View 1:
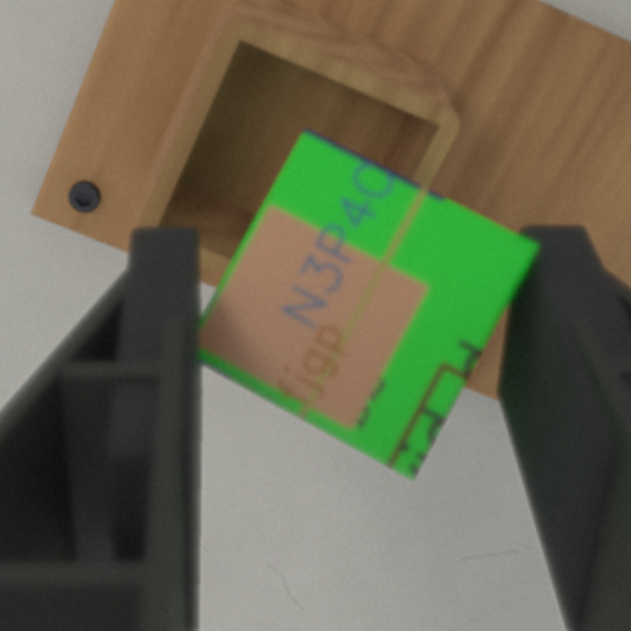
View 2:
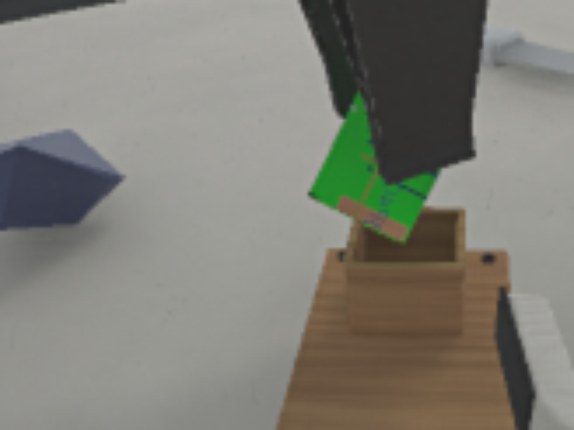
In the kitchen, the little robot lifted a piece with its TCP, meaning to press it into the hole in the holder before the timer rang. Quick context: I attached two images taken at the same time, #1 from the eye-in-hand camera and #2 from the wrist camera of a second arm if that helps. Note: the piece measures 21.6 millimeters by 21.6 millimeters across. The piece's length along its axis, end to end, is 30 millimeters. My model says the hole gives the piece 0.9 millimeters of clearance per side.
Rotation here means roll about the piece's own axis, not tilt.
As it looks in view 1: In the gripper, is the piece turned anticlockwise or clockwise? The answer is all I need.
Clockwise
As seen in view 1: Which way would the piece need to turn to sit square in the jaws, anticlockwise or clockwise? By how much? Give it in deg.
29 deg anticlockwise
